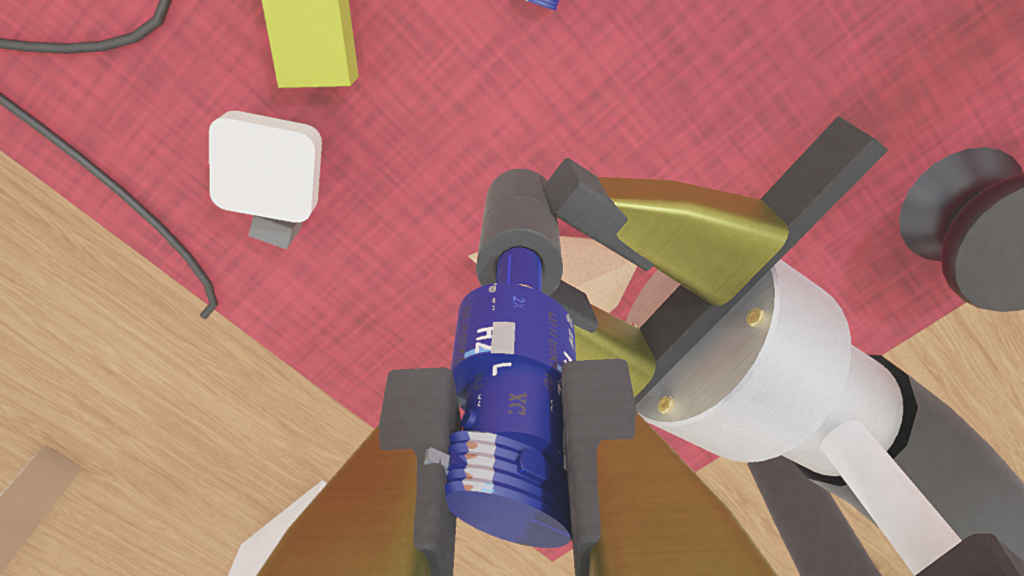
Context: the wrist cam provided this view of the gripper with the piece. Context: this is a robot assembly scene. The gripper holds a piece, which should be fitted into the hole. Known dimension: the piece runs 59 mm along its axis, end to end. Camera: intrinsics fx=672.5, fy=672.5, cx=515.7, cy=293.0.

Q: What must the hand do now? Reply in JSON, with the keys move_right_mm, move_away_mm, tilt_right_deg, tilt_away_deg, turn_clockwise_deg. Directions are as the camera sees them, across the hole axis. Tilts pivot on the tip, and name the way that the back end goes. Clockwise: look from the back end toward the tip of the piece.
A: {"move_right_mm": 0.0, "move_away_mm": 3.0, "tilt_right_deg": 1, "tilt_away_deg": -13, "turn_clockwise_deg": 0}
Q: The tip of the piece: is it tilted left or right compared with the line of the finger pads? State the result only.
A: Right
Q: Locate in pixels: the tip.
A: (519, 264)
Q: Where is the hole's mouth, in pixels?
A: (519, 269)
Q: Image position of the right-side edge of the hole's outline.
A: (543, 269)
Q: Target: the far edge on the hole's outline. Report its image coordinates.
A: (519, 291)
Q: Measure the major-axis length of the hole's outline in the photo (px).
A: 48
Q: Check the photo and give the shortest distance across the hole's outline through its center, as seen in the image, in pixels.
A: 43
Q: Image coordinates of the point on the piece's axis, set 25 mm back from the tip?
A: (516, 350)
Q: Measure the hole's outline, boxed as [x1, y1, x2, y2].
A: [495, 247, 543, 291]
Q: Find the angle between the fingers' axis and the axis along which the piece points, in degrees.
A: 2
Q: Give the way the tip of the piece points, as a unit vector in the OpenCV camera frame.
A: [0.03, -0.65, 0.76]
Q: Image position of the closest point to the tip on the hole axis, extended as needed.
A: (519, 277)
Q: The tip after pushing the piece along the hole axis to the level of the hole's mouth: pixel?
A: (519, 256)
